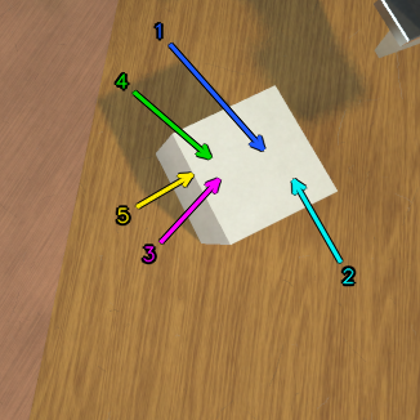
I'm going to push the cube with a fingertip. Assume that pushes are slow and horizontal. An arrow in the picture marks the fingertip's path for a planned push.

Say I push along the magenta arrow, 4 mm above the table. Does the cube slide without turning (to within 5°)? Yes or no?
Yes
